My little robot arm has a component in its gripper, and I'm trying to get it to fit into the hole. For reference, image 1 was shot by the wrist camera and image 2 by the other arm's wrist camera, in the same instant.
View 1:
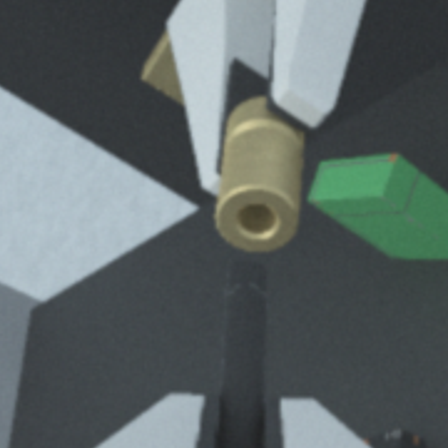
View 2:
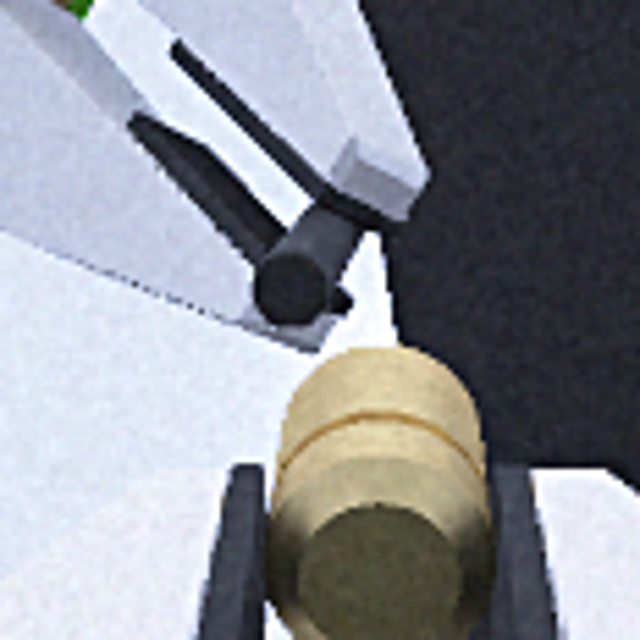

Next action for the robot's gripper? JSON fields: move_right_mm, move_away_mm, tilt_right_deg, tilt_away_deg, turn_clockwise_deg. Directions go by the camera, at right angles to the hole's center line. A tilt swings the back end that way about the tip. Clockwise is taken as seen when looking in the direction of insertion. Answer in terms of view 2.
{"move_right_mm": 6.9, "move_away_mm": 4.0, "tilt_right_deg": -4, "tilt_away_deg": -5, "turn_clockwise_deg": 0}
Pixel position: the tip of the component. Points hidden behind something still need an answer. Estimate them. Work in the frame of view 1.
(247, 272)
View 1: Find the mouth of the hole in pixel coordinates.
(256, 221)
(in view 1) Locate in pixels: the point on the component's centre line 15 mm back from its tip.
(243, 363)
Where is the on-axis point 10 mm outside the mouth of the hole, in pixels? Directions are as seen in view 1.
(252, 266)
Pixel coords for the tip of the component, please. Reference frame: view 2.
(289, 291)
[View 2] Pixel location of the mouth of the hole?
(380, 440)
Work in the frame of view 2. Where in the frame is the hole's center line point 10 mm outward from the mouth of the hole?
(380, 393)
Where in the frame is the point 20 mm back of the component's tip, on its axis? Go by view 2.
(316, 250)
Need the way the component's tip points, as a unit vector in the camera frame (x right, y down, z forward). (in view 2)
[-0.08, 0.36, -0.93]
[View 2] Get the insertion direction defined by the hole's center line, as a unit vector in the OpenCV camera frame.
[-0.01, 0.45, -0.89]
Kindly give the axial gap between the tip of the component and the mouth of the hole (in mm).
19.8
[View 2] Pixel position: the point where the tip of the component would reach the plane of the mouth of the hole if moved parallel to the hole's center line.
(276, 370)
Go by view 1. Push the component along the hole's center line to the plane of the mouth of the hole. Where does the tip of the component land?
(256, 177)
